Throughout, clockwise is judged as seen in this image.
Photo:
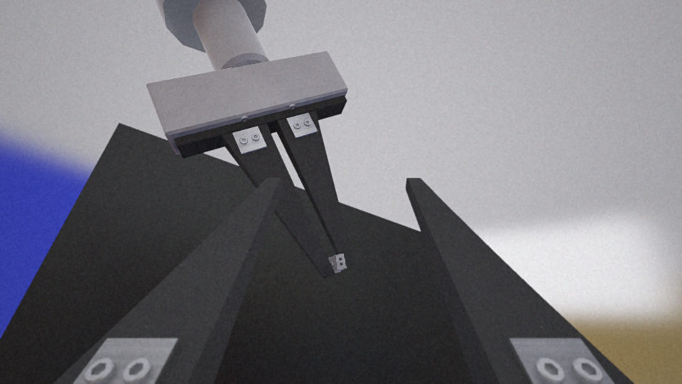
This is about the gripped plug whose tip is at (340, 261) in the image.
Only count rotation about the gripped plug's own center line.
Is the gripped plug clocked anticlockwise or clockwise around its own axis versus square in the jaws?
clockwise

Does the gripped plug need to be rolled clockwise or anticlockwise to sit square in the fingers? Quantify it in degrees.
15 degrees anticlockwise
